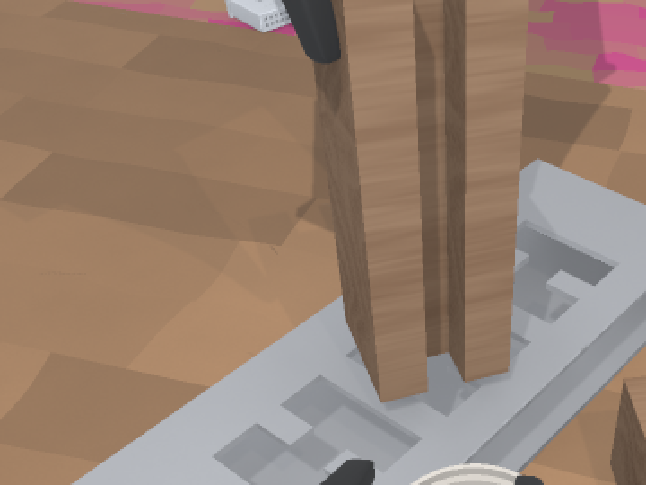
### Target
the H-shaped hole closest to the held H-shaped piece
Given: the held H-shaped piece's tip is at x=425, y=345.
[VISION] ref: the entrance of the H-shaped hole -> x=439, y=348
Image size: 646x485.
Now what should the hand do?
Roll the held H-shaped piece 30° counterclockwise, as seen from its top. Shift the held H-shaped piece 3 mm right and 4 mm farther from the camera. Then push it straight in.
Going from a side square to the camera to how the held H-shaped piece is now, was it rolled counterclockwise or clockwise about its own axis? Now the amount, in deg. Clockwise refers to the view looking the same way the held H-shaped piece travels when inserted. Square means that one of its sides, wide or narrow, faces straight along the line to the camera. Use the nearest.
counterclockwise, 17°
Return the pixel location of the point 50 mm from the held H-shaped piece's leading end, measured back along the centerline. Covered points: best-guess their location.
x=416, y=138
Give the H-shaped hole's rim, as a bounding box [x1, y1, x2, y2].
[355, 289, 522, 416]
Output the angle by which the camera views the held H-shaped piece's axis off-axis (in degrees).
49°
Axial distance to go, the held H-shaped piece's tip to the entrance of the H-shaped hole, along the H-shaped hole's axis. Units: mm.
5 mm
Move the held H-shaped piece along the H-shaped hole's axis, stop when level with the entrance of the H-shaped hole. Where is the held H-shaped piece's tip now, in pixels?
x=426, y=361
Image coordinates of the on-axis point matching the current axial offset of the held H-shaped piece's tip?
x=438, y=332
